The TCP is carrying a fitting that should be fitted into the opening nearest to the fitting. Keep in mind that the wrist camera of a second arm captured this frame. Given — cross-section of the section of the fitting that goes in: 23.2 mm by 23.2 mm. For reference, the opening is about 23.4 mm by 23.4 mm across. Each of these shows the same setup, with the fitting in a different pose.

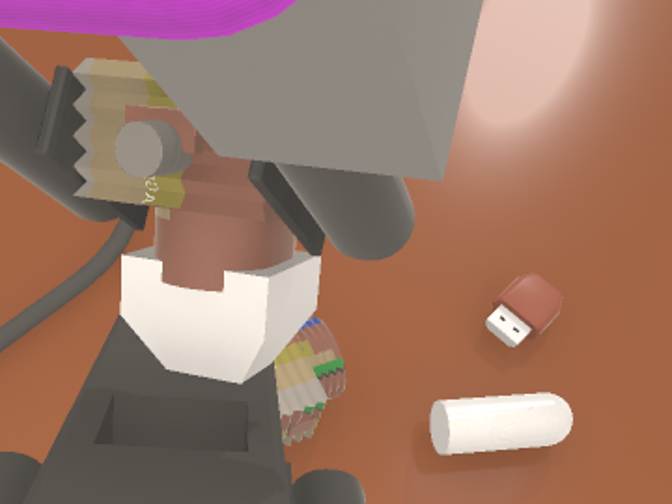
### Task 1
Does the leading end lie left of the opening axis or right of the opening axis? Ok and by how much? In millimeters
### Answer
right, 7 mm
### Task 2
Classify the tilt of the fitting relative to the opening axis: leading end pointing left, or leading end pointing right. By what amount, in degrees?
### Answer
0°
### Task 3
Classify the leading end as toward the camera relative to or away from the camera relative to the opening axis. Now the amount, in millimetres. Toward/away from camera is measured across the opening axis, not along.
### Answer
0 mm
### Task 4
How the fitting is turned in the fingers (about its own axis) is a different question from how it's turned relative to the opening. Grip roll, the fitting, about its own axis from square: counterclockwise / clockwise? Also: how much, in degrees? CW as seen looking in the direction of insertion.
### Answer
0°
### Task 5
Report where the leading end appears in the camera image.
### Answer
(220, 366)
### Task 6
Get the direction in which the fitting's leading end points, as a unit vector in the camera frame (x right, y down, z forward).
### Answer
[-0.08, 0.92, 0.38]

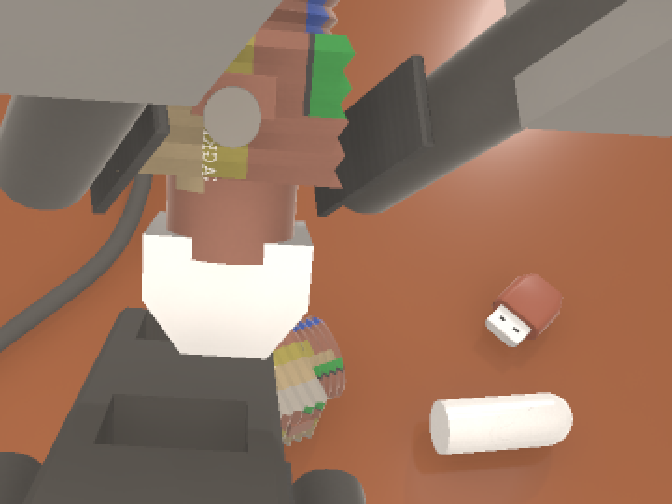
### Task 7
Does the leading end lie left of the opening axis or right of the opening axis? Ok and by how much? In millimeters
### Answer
right, 7 mm
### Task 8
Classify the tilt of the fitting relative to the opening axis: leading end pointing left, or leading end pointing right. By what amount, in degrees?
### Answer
0°
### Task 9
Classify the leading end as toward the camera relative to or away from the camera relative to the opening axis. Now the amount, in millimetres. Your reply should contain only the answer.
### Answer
toward, 4 mm
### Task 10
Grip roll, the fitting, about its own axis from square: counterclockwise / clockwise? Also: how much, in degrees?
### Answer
clockwise, 24°
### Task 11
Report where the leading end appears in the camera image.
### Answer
(224, 344)
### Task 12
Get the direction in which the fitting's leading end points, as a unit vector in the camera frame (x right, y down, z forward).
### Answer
[-0.07, 0.92, 0.37]

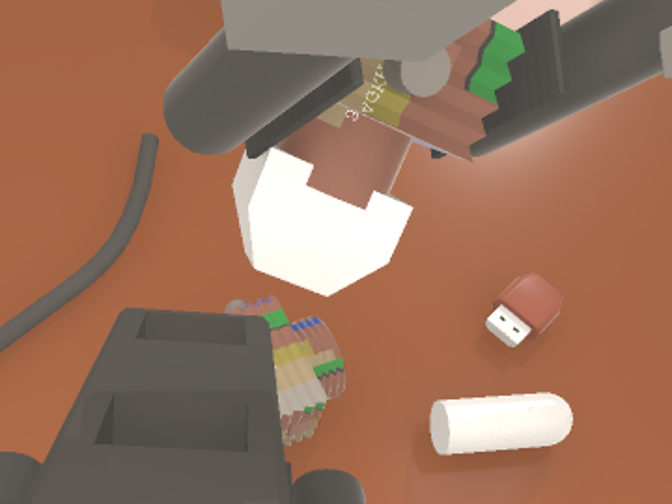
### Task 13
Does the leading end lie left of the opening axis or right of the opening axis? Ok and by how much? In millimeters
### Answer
right, 16 mm
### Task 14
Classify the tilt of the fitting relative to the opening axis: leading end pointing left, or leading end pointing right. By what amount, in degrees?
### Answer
left, 18°
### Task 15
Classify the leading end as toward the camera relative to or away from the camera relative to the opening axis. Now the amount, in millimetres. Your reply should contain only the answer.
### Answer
away, 8 mm
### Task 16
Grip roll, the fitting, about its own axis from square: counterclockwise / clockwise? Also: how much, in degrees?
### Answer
clockwise, 22°
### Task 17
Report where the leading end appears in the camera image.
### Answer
(285, 273)
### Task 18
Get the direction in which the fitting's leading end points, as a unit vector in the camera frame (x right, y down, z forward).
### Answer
[-0.38, 0.87, 0.32]

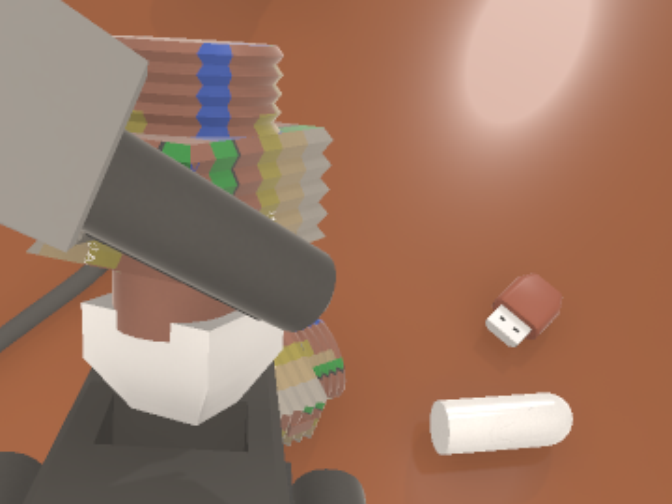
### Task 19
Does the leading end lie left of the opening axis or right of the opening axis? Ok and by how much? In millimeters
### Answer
right, 1 mm
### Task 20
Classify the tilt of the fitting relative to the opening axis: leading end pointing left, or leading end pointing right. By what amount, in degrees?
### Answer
right, 1°
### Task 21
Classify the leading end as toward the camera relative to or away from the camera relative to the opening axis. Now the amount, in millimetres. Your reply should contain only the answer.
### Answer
away, 3 mm
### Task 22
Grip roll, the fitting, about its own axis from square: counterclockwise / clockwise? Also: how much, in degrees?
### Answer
counterclockwise, 24°
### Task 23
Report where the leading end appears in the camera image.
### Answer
(185, 404)
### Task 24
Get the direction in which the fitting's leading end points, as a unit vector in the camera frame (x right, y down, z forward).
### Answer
[-0.06, 0.91, 0.42]

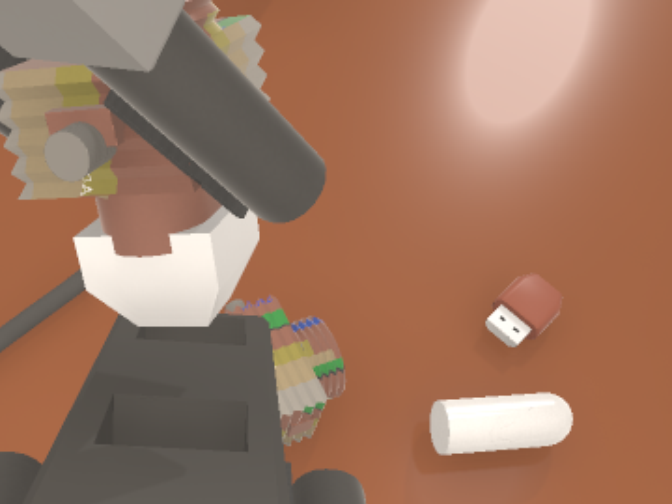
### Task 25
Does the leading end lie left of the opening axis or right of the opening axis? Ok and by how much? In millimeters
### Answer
right, 1 mm
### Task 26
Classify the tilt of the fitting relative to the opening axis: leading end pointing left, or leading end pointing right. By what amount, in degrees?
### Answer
right, 12°
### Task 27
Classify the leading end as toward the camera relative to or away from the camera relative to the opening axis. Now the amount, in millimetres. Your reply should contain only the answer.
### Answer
away, 17 mm
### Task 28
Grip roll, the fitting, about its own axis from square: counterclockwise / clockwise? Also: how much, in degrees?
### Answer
counterclockwise, 28°
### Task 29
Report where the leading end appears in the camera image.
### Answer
(185, 311)
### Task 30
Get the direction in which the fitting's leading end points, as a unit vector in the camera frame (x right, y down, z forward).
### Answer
[0.12, 0.85, 0.52]

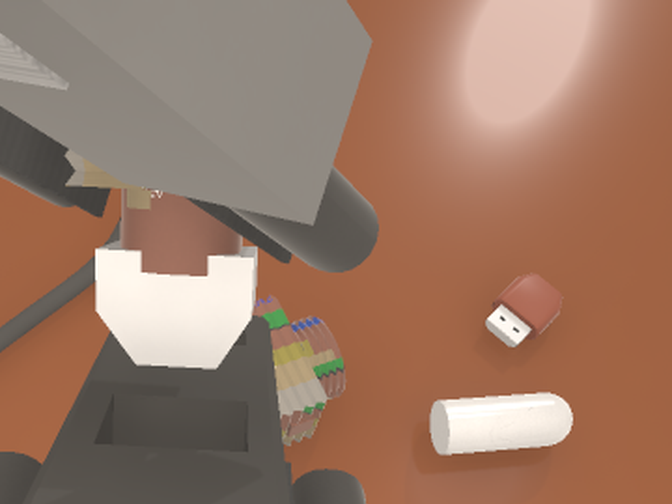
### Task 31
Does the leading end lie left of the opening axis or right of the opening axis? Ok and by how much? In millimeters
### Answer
0 mm
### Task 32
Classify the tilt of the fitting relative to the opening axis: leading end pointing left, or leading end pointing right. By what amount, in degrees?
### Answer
right, 1°
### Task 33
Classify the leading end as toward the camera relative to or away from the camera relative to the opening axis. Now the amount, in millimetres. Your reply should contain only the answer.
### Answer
away, 4 mm
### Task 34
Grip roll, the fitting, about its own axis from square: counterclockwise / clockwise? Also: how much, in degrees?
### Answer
counterclockwise, 29°
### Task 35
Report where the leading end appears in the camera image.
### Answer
(180, 359)
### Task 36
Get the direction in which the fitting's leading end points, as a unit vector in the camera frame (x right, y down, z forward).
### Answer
[-0.06, 0.96, 0.28]
